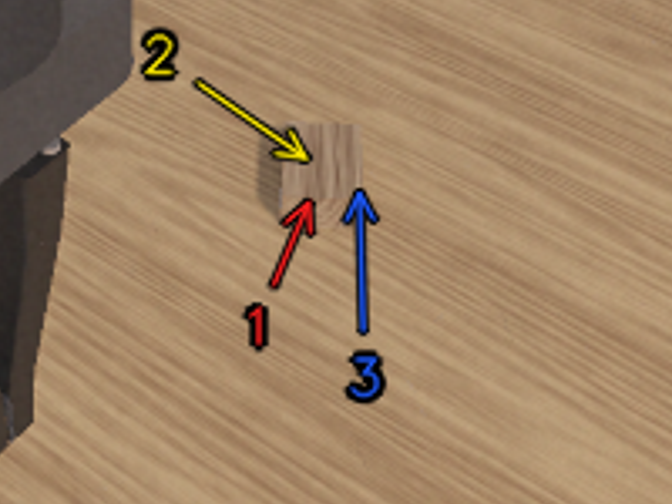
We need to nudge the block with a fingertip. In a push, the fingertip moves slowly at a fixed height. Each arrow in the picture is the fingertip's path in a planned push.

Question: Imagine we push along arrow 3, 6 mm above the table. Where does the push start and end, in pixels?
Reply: From [363, 331] to [359, 193]

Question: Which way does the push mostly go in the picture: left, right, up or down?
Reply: up

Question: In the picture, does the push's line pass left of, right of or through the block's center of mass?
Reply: Right of it

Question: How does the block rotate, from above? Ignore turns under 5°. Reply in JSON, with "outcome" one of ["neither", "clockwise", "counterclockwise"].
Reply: {"outcome": "counterclockwise"}
